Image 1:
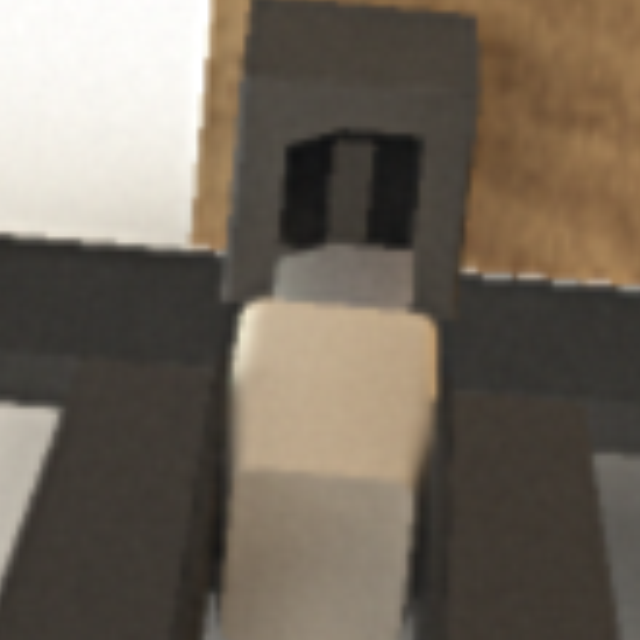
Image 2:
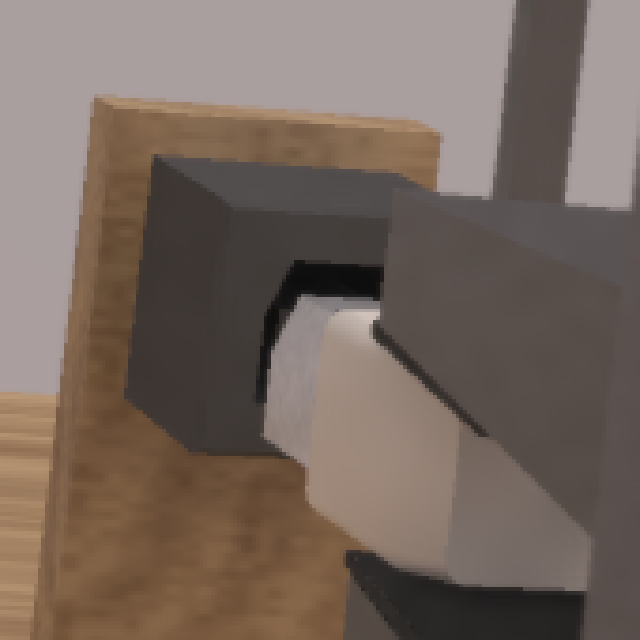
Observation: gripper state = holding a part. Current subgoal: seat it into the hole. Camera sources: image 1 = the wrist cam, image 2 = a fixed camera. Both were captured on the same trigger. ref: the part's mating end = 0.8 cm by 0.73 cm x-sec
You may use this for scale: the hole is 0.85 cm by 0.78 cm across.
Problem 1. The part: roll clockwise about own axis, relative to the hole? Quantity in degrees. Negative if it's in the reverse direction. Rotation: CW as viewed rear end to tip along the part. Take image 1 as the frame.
0.0
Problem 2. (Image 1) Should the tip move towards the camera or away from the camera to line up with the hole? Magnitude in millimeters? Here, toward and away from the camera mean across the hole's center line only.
2.8 mm towards
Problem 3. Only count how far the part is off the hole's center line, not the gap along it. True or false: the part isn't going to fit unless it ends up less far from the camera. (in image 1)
True
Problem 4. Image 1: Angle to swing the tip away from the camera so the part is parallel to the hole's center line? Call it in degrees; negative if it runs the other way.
0.0
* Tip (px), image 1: (340, 310)
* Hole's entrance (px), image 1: (350, 199)
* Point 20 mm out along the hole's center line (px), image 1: (344, 336)
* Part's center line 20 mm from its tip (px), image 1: (325, 465)
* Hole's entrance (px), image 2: (338, 335)
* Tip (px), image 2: (343, 368)
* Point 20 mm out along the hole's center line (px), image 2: (460, 417)
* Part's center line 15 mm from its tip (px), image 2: (438, 426)
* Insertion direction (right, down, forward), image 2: [-0.31, -0.09, 0.95]
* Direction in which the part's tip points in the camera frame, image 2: [-0.31, -0.07, 0.95]
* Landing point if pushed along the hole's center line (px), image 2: (288, 330)
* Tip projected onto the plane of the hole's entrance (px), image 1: (343, 244)
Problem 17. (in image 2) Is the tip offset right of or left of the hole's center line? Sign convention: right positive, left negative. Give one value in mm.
-2.8
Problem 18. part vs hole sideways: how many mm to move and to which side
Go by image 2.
2.8 mm, right
